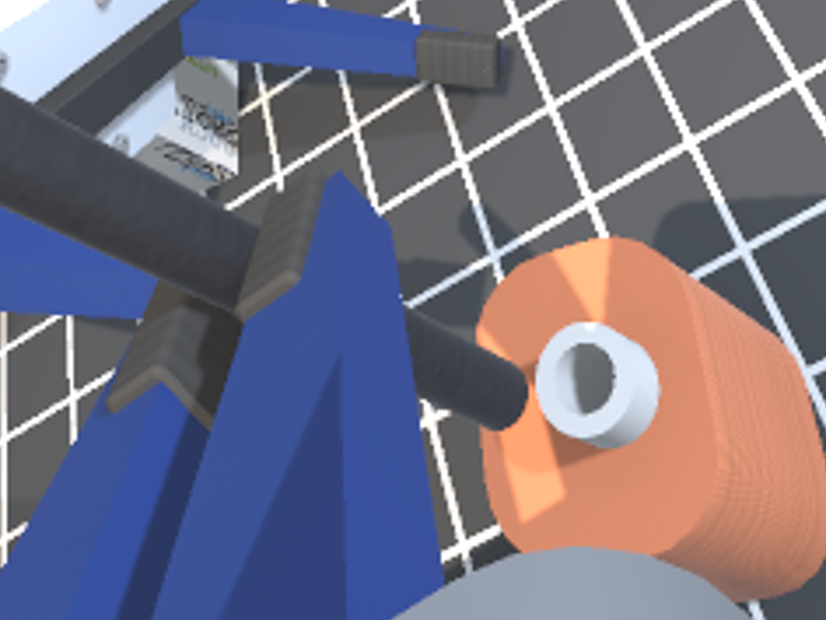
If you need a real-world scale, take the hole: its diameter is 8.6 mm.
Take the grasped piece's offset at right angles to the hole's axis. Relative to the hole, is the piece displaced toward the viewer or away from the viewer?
Toward the viewer
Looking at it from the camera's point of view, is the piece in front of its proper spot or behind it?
front
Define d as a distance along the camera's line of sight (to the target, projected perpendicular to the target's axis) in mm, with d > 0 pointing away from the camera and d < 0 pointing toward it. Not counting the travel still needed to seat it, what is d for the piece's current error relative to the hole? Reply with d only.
-6
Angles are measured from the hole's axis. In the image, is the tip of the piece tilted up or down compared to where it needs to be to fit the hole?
down
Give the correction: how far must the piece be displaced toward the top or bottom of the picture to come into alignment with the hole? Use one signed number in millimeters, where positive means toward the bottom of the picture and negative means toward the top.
-6 mm
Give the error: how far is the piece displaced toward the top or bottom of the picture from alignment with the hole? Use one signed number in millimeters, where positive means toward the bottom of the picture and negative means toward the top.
+6 mm
